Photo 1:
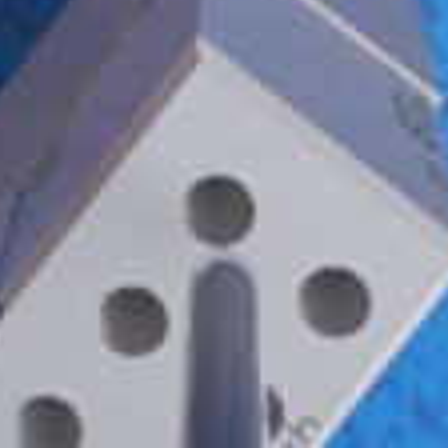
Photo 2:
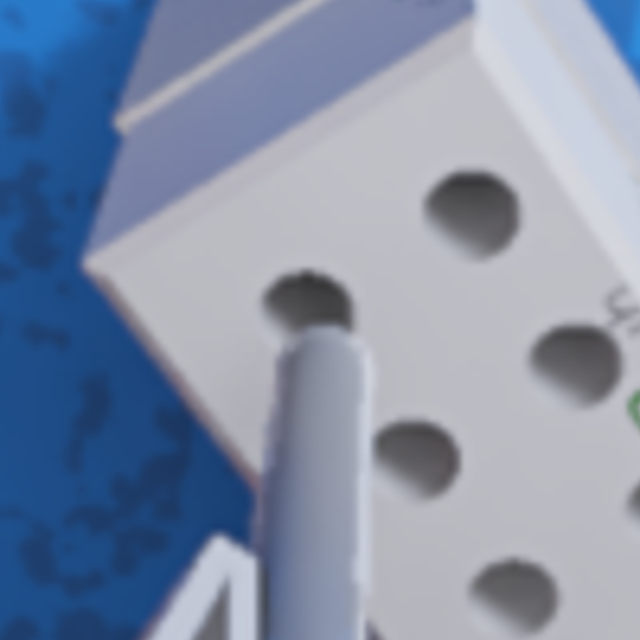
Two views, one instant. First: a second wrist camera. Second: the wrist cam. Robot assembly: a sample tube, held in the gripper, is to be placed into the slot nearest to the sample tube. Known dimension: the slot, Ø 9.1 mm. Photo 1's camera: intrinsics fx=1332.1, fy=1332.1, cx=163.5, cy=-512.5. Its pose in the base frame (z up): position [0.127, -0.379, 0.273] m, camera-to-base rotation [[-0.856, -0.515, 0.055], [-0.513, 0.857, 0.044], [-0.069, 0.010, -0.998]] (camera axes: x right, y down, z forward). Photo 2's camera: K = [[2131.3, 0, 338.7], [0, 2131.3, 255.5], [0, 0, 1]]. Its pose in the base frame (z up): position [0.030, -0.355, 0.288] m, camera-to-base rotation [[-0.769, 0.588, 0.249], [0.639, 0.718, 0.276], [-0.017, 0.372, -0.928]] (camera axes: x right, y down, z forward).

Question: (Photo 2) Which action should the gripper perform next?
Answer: Move the sample tube 2 mm left and 1 mm farther from the camera. Then guide it straight in.
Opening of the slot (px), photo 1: [219, 210]
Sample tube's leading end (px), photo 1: [225, 283]
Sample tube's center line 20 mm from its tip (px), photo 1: [223, 402]
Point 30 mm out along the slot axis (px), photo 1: [210, 375]
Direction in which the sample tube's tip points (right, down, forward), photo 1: [0.05, 0.01, 1.00]
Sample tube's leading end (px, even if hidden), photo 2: [324, 366]
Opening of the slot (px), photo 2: [306, 315]
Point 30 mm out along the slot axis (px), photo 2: [294, 468]
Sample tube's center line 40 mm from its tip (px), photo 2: [304, 602]
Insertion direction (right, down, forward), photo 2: [0.02, -0.37, 0.93]
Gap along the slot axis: 12 mm
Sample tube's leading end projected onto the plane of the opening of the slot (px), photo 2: [327, 311]
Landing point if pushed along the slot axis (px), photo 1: [227, 224]
